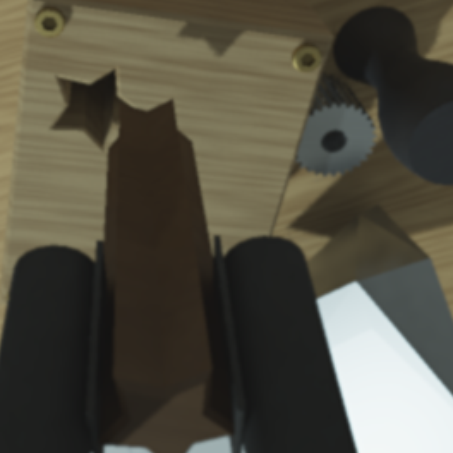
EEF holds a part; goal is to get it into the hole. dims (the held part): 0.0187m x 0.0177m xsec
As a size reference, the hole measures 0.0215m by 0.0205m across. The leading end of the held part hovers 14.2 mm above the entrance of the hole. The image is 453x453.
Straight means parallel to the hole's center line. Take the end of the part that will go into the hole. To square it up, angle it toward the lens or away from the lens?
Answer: Toward the lens
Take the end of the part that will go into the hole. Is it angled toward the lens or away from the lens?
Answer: Away from the lens
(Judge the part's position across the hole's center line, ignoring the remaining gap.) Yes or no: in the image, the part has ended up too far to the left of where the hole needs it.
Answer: No
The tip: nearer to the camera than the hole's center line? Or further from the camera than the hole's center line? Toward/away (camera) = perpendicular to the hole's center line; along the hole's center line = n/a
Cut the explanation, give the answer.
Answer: Nearer
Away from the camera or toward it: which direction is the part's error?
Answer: Toward the camera.
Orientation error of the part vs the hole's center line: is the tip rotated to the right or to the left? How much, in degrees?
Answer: 1° right
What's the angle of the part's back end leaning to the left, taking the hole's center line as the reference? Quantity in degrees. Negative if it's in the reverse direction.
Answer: 1
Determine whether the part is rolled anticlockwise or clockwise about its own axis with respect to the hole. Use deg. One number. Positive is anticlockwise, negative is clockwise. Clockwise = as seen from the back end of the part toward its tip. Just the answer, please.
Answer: -4
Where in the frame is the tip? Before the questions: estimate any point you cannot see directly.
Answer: (149, 131)
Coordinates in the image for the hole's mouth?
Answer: (94, 108)
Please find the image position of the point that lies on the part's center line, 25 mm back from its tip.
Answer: (153, 195)
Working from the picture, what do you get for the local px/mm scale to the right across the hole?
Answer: 4.2
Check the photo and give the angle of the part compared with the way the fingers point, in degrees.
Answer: 9
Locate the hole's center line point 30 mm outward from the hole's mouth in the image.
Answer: (90, 180)
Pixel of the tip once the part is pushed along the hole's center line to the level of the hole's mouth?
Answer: (146, 100)
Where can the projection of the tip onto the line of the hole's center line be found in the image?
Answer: (92, 138)
